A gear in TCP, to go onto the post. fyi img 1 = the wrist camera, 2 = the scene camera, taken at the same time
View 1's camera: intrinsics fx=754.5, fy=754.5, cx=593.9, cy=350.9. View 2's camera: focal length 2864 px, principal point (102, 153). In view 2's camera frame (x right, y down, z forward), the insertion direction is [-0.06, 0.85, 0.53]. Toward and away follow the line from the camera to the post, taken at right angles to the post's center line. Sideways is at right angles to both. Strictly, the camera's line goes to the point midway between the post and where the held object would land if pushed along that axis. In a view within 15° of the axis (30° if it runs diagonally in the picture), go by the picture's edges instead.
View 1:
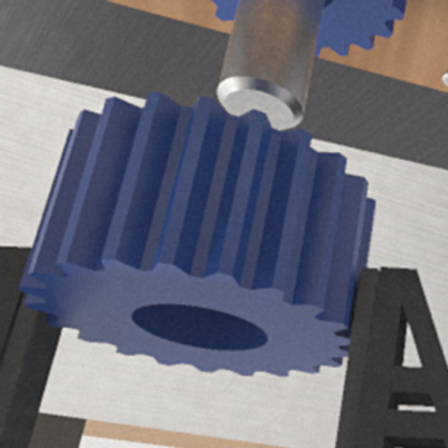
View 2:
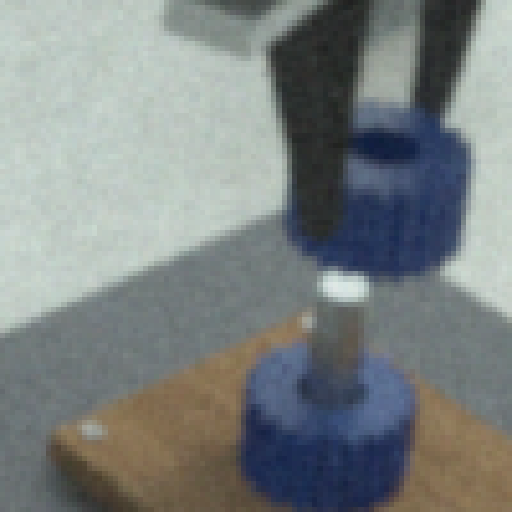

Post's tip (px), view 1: (259, 110)
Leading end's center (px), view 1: (233, 185)
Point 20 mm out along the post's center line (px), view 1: (227, 262)
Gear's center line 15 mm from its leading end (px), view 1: (205, 314)
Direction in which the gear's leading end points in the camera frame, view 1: [0.02, -0.94, 0.35]
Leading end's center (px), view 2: (371, 232)
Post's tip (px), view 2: (343, 286)
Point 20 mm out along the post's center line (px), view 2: (356, 185)
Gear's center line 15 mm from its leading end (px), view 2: (381, 154)
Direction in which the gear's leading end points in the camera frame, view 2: [-0.06, 0.85, 0.53]
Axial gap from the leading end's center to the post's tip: 12.9 mm
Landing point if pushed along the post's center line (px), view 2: (363, 297)
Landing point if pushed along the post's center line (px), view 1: (254, 87)

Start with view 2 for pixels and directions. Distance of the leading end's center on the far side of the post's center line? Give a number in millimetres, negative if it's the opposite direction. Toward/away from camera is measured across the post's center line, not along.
-2.4

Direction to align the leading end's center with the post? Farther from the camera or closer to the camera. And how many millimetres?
Farther, 2.4 mm

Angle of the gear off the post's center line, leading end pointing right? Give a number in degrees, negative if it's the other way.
0

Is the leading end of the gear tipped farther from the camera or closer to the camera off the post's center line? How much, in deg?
0 degrees

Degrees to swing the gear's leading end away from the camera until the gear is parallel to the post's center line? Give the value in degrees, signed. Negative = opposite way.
0

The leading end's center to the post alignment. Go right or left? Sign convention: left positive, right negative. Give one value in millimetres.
+3.5

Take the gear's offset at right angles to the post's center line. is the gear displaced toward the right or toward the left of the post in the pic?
toward the right
